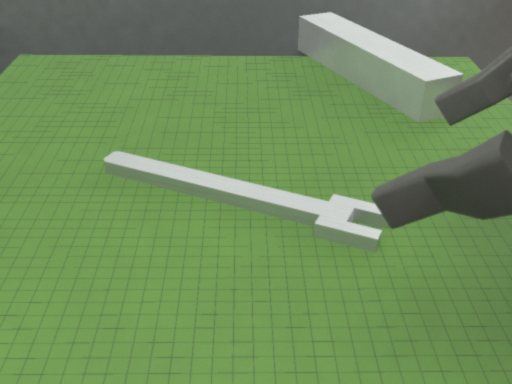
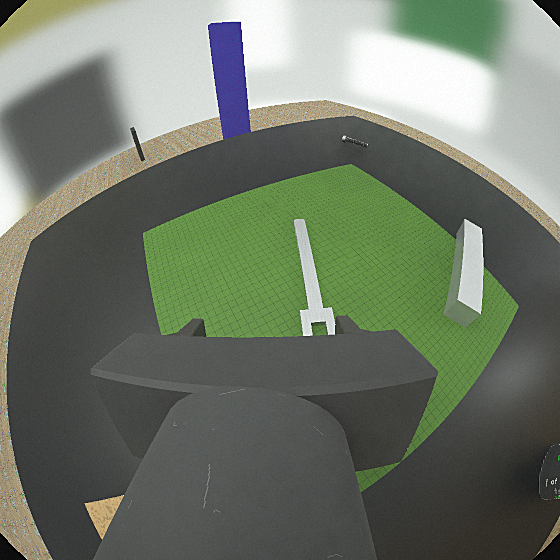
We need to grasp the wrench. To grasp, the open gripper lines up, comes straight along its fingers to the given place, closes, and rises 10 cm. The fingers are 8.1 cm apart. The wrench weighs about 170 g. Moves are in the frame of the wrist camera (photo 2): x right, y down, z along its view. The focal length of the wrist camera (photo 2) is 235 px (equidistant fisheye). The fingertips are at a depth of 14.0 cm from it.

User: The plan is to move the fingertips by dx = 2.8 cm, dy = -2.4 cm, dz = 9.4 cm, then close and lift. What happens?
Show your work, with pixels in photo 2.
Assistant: Open fingertips: (260, 286) and (340, 284)
Their height above the table: 1.1 cm
Way in: clear.
The fingers overlap it by 0.4 cm from their tips.
Width at the pads: 1.3 cm
Once gripped, the pads press on it head-on.
Weight: about 170 g
Center of mass: (309, 275)
The pads can hold that.
Answer: It's held firmly, and lifts cleanly.

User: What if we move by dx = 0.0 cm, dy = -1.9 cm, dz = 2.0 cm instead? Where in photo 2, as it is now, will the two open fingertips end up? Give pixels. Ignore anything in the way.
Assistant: (213, 297) and (329, 293)

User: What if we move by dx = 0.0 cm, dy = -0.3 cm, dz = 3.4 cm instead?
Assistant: (218, 316) and (324, 314)

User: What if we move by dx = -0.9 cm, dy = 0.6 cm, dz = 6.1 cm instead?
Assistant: (217, 321) and (309, 320)

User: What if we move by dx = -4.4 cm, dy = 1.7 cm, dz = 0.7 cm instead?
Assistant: (153, 346) and (263, 350)

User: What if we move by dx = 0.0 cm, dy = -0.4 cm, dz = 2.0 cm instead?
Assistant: (213, 317) and (328, 314)

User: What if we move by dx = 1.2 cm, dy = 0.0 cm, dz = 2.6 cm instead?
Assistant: (231, 322) and (342, 319)

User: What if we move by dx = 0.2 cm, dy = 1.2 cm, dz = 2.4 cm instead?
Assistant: (218, 338) and (329, 336)

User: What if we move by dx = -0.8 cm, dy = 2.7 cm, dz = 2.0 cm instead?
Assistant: (204, 358) and (316, 357)
